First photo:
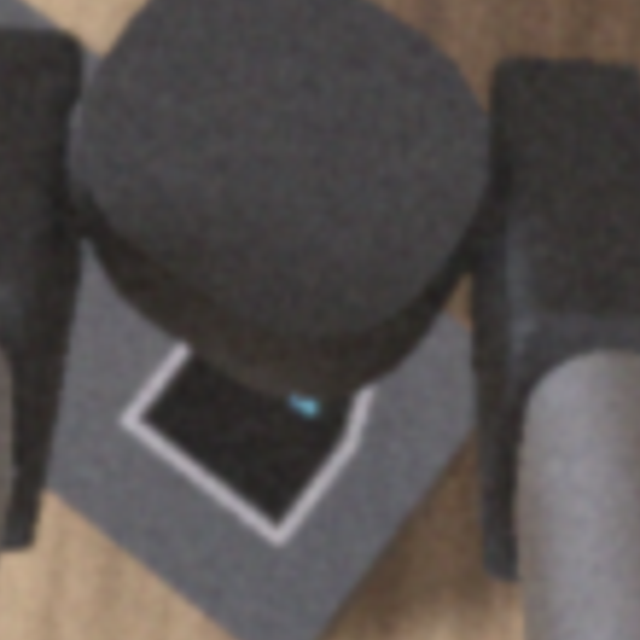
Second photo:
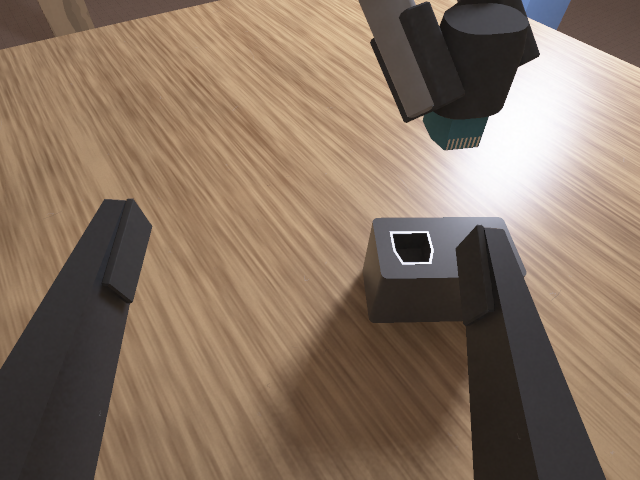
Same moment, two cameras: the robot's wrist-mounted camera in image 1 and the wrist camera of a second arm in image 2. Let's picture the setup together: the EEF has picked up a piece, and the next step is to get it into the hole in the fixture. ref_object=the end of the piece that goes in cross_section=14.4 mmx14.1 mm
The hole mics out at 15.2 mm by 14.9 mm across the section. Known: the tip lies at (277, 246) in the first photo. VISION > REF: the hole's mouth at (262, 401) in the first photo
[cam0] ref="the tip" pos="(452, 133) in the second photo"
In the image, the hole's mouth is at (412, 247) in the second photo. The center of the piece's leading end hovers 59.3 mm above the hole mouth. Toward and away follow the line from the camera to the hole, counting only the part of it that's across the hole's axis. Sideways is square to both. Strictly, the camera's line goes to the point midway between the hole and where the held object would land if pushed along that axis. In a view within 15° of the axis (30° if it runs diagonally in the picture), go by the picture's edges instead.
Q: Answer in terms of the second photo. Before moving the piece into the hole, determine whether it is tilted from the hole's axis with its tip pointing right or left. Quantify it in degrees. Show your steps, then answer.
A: Tip at (452, 133)
30 mm back along its center line: (482, 27)
If it were straight, that would be at (490, 27)
The difference has a component of 7.2 px left
At about 4.4 px/mm, that's 7.2 / 4.4 = 1.6 mm
Its top leans asin(1.6 / 30) = 3° that way, so its tip points right
So: Right, 3 degrees

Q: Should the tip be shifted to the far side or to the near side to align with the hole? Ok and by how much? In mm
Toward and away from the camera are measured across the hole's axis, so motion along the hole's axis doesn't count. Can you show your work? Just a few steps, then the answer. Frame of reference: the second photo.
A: Tip at (452, 133), hole at (412, 247)
Gap along the axis ≈ 59.3 mm
Pushed straight in, it lands at (410, 254)
Its miss has a component of 7.4 px to the near side
Scale that way ≈ 1.87 px/mm
Offset = 7.4 / 1.87 = 4.0 mm
So: Far side, 4.0 mm

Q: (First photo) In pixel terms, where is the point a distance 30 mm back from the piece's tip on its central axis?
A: (282, 150)

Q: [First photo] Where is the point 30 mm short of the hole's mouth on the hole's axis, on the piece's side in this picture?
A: (243, 348)

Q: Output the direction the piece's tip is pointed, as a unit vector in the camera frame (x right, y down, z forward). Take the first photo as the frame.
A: [0.00, 0.23, 0.97]

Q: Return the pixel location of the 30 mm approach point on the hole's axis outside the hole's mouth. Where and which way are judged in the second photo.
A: (430, 196)

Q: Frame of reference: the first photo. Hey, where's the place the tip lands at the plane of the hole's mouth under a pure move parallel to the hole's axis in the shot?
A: (304, 380)
